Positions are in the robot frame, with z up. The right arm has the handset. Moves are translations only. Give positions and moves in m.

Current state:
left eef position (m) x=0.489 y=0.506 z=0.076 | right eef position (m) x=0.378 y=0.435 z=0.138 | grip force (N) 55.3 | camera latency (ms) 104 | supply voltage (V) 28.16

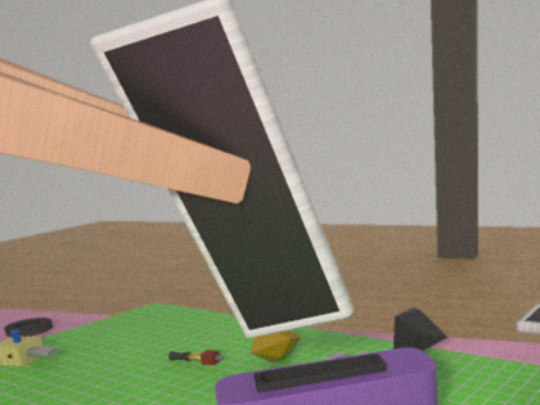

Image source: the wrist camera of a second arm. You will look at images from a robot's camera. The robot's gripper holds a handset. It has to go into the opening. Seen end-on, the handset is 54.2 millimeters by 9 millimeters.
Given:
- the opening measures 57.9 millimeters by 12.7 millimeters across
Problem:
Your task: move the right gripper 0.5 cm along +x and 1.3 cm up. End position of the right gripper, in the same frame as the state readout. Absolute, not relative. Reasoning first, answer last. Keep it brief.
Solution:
Now at x=0.378 y=0.435 z=0.138
Move by x=0.005 y=0.000 z=0.013
x: 0.378 + 0.005 = 0.383
y: 0.435 + 0.000 = 0.435
z: 0.138 + 0.013 = 0.151
=> x=0.383 y=0.435 z=0.151
